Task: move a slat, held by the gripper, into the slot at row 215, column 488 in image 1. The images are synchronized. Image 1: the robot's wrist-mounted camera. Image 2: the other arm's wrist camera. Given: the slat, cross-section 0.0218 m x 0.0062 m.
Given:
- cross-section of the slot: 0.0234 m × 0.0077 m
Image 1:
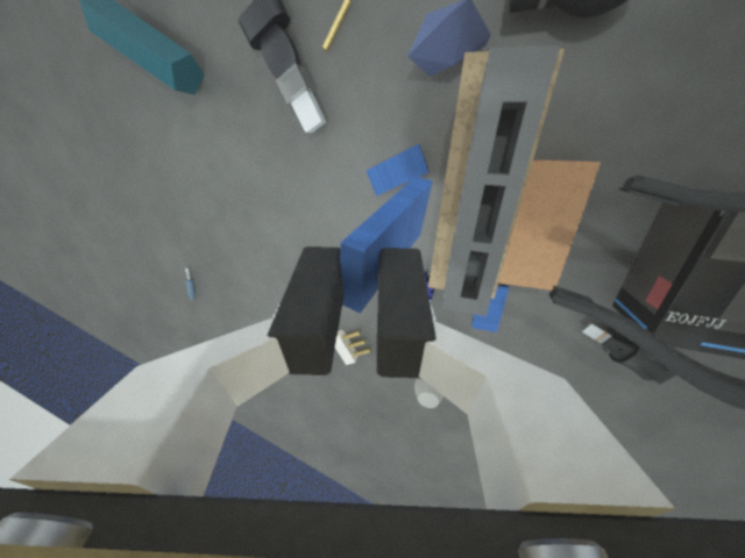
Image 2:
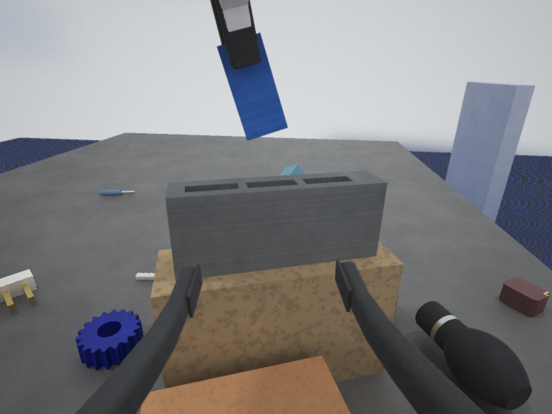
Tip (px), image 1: (418, 207)
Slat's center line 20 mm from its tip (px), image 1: (395, 233)
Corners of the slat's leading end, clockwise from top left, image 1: (416, 175), (433, 180), (420, 234), (406, 229)
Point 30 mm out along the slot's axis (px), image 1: (496, 234)
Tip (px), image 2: (267, 134)
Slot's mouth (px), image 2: (271, 183)
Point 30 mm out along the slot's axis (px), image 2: (272, 117)
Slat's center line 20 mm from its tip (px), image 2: (255, 95)
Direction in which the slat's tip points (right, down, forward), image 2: [0.30, 0.93, 0.23]
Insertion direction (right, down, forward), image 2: [-0.01, 0.93, 0.38]
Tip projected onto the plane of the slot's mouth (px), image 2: (267, 167)
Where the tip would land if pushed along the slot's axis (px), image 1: (424, 200)

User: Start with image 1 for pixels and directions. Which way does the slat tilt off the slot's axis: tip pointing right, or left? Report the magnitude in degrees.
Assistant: 12.6° right

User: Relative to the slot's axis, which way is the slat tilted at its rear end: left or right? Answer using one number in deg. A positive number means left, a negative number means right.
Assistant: +12.6

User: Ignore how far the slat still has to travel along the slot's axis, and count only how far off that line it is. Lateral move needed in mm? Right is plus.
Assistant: 26.1 mm

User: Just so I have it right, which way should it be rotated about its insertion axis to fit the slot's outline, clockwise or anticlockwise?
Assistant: Anticlockwise

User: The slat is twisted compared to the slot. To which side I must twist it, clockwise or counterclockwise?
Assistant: Counterclockwise

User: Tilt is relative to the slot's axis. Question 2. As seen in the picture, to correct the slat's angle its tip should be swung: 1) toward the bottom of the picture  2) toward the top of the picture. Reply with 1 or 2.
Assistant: 1

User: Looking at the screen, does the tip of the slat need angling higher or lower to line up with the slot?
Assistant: Lower

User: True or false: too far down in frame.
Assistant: False

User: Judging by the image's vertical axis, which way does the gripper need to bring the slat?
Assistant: Down

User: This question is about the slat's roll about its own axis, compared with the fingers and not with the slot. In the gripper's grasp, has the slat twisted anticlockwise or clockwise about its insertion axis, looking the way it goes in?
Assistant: Clockwise
